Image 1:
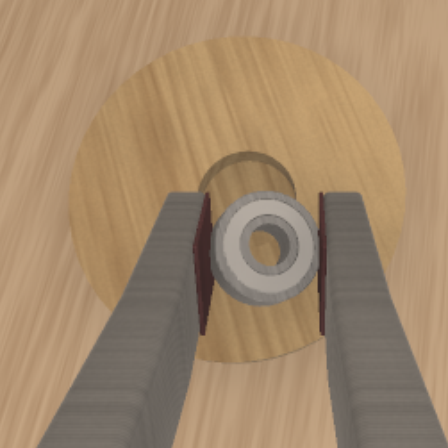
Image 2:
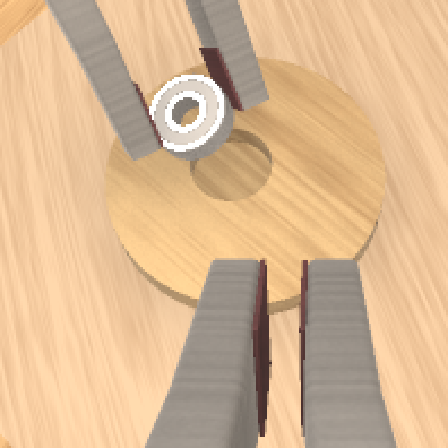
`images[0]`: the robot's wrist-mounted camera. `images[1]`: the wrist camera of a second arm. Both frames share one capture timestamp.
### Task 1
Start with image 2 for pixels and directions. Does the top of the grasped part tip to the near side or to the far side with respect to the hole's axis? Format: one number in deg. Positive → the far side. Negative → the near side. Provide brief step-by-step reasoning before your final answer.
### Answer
Leading end at (195, 121)
10 mm back along its center line: (182, 107)
If it were straight, that would be at (191, 102)
The difference has a component of 3.0 px to the near side
At about 3.07 px/mm, that's 3.0 / 3.07 = 1.0 mm
Its top leans asin(1.0 / 10) = 6° that way, so its leading end points to the far side
Answer: -6
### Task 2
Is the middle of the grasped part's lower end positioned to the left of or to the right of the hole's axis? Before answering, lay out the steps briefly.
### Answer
Leading end at (195, 121), hole at (231, 164)
Gap along the axis ≈ 6.5 mm
Pushed straight in, it lands at (198, 133)
Its miss has a component of 27.5 px left
Scale that way ≈ 3.51 px/mm
Offset = 27.5 / 3.51 = 7.8 mm
Answer: left
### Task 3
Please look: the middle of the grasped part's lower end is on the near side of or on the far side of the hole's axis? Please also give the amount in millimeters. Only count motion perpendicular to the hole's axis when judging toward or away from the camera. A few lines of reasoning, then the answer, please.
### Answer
Image 2: leading end at (195, 121), hole at (231, 164)
Image 1: leading end at (260, 251), hole at (246, 198)
Let g be the gap along the axis, d the offset away from image 2's camera, and s the offset to the right in image 2
s ≈ -7.8 mm
In image 2 it looks 13.2 mm out along the axis: 0.49 g + 0.87 d + 0.03 s = 13.2
In image 1 it looks -11.8 mm out along the axis: 0.28 g - 0.8 d + 0.54 s = -11.8
Solving: g = 6.5 mm, d = 11.8 mm
Answer: 11.8 mm to the far side
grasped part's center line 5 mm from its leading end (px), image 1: (266, 246)
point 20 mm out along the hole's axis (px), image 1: (239, 171)
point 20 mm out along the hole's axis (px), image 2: (225, 126)
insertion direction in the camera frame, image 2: [-0.03, 0.49, 0.87]
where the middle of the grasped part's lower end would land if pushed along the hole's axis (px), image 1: (262, 256)
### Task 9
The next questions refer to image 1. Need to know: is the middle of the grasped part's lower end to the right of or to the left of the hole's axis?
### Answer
right
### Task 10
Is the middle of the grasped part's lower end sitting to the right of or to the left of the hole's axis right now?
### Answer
right
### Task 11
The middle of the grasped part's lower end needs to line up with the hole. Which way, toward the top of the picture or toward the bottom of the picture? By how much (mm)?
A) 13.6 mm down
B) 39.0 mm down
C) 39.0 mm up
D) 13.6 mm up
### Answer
D
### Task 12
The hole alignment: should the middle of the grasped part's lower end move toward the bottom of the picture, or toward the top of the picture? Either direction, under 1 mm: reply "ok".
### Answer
up
